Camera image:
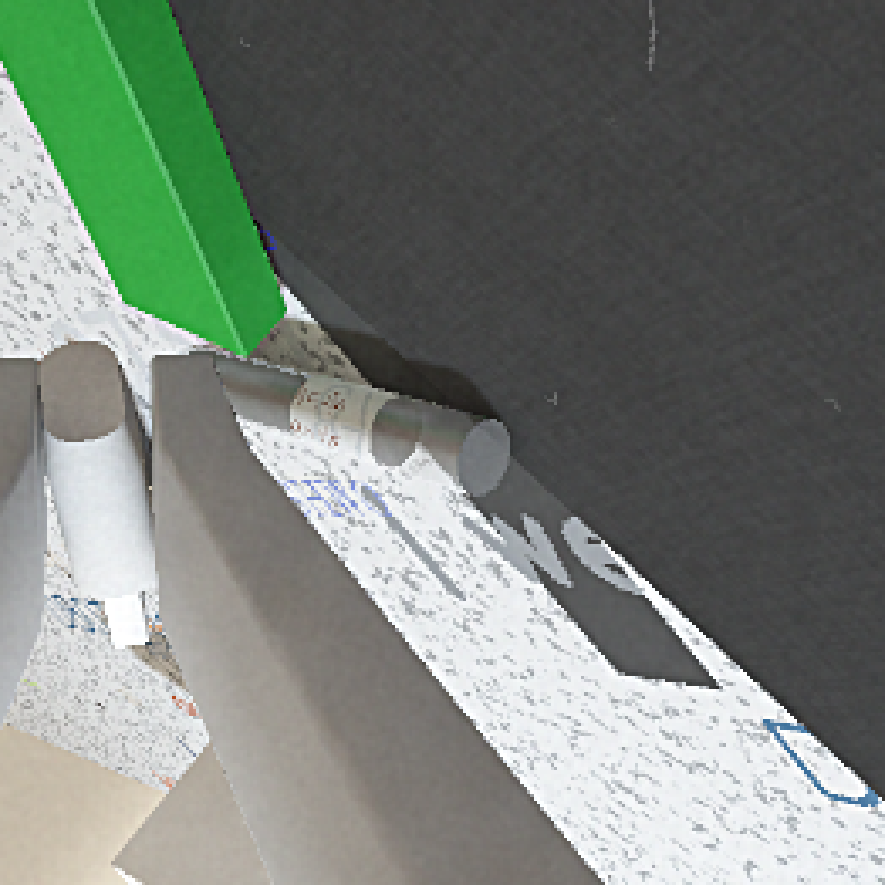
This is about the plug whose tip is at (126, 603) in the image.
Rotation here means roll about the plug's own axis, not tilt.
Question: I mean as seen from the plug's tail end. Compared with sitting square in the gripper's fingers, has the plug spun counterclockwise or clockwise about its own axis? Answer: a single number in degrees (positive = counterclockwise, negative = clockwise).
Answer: 5
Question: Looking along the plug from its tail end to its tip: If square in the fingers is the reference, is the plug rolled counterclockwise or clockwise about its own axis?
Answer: Counterclockwise
